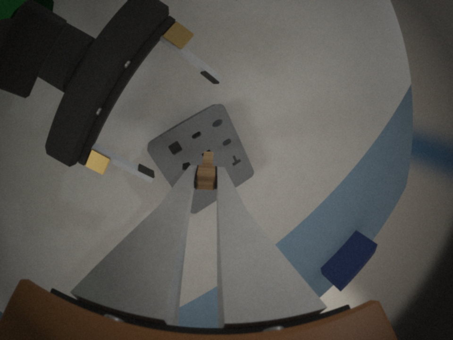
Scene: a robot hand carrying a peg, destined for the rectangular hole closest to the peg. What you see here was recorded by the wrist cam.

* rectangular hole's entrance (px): (207, 154)
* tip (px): (208, 154)
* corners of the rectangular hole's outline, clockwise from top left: (201, 154), (209, 149), (212, 154), (204, 159)
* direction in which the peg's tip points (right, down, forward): [-0.05, -0.45, 0.89]
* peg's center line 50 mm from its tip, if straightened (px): (229, 171)
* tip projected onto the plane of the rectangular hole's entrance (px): (205, 151)

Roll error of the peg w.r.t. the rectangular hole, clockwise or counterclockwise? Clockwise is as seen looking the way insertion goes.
clockwise

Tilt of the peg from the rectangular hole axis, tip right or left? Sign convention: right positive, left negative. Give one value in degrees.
19

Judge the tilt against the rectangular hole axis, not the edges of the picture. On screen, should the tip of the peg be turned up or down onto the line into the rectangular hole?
down

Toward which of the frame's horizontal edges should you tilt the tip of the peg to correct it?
Toward the bottom edge

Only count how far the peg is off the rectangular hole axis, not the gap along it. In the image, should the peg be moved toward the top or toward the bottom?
Bottom

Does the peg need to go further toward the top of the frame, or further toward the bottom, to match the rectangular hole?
Further toward the bottom
